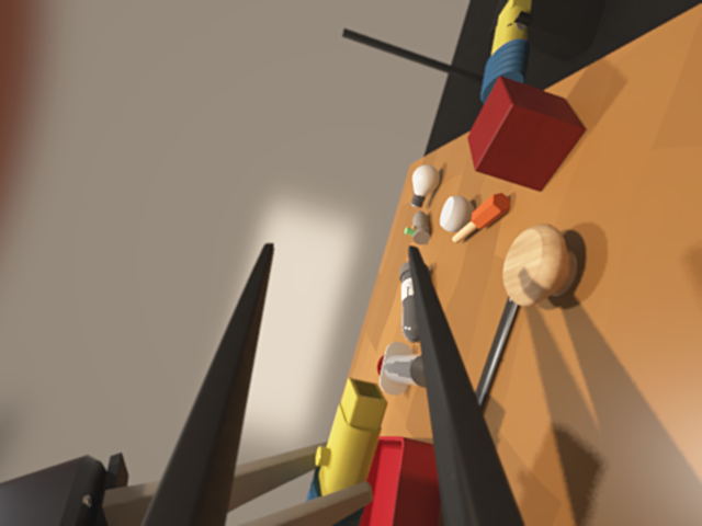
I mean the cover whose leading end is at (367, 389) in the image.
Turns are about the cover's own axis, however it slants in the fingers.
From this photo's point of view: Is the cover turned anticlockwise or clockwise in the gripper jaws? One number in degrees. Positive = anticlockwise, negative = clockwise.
-13
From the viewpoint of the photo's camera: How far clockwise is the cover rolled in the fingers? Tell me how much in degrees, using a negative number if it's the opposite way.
13
